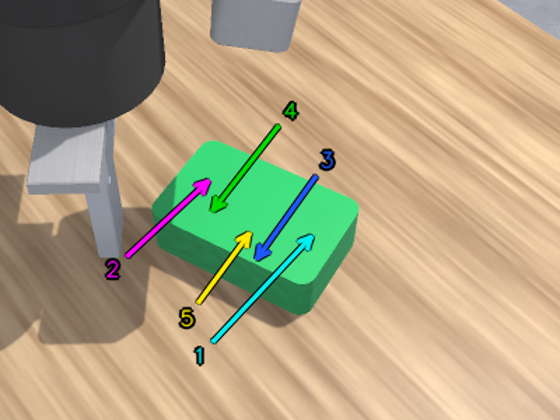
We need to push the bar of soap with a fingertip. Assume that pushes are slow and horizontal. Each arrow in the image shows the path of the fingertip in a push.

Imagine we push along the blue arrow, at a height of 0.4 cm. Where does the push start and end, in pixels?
From [315, 176] to [257, 257]

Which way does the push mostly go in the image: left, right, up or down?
down

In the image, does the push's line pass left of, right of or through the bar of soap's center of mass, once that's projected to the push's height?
Right of it

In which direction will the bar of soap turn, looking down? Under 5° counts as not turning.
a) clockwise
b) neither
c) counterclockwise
a
